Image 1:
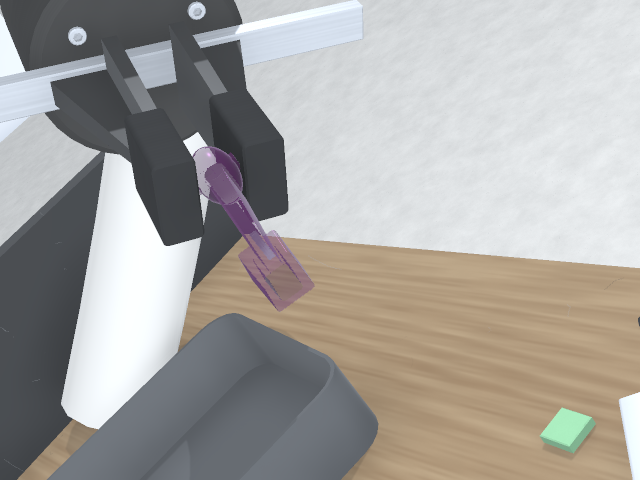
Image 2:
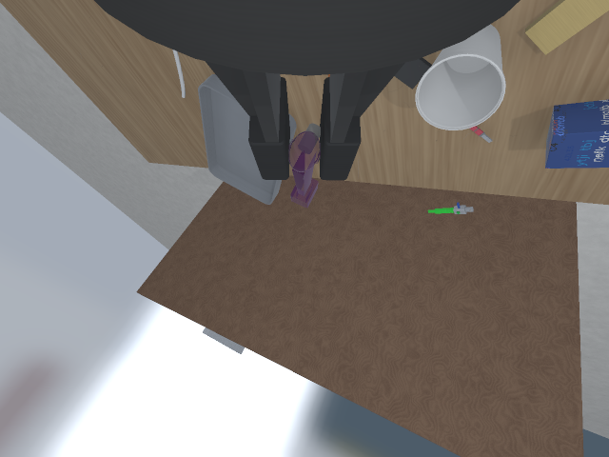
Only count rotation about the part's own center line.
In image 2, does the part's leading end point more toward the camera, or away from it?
away

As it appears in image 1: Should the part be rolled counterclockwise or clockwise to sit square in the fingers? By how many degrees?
26° clockwise
